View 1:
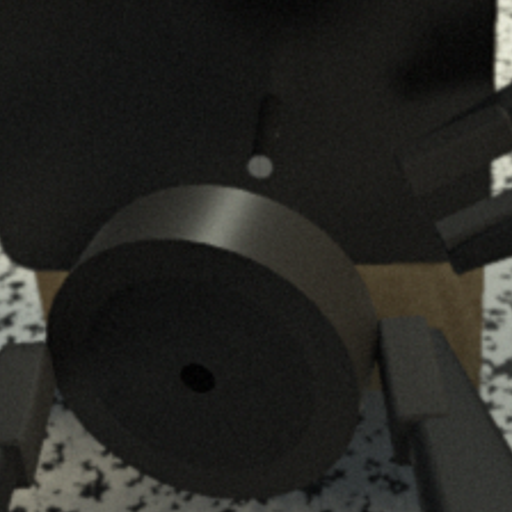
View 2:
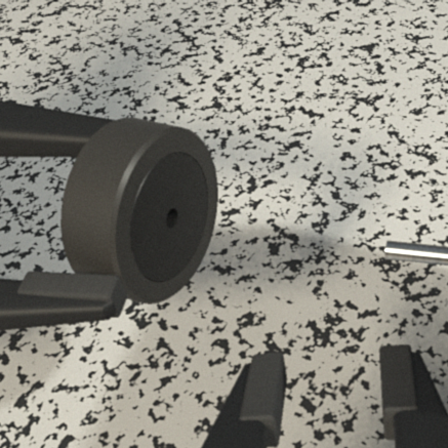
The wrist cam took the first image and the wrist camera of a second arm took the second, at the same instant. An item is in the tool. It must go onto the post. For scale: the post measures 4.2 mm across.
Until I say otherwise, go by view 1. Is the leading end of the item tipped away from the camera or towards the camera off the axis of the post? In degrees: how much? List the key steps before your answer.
Leading end at [228, 316]
10 mm back along its center line: [206, 361]
If it were straight, that would be at [220, 360]
The difference has a component of 4.1 px away from the camera
At about 6.15 px/mm, that's 4.1 / 6.15 = 0.7 mm
Its back end leans asin(0.7 / 10) = 4° that way, so its leading end points towards the camera
Answer: 4° towards

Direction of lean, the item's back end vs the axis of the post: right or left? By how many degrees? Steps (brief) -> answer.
Leading end at [228, 316]
10 mm back along its center line: [206, 361]
If it were straight, that would be at [220, 360]
The difference has a component of 13.9 px left
At about 7.72 px/mm, that's 13.9 / 7.72 = 1.8 mm
Its back end leans asin(1.8 / 10) = 10° that way, so its leading end points right
Answer: 10° left

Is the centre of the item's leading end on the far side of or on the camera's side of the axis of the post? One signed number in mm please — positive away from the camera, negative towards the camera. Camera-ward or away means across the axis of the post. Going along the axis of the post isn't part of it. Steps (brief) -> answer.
View 1: leading end at [228, 316], post at [260, 166]
View 2: leading end at [172, 218], post at [386, 249]
Let g be the gap along the axis, d the offset away from view 1's camera, and s the offset to the right in view 1
s ≈ -0.8 mm
In view 1 it looks 20.8 mm out along the axis: 0.46 g + 0.89 d = 20.8
In view 2 it looks 50.5 mm out along the axis: 0.99 g - 0.12 d + 0.06 s = 50.5
Solving: g = 50.7 mm, d = -2.8 mm
Answer: -2.8

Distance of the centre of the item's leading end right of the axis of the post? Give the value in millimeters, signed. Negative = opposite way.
-0.8

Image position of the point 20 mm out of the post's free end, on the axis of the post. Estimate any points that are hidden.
[250, 223]

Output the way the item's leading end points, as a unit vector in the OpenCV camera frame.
[0.28, -0.53, 0.80]

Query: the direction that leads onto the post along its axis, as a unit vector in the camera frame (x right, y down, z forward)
[0.09, -0.51, 0.85]

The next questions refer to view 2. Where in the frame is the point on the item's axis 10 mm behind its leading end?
[136, 209]

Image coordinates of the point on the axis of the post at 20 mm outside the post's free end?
[300, 240]

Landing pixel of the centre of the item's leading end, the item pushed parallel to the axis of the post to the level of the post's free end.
[386, 240]

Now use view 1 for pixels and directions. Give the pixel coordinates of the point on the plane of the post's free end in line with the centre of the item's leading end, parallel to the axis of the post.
[258, 151]

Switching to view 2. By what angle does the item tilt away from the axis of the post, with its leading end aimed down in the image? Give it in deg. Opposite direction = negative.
7

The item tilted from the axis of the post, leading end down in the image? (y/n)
Yes
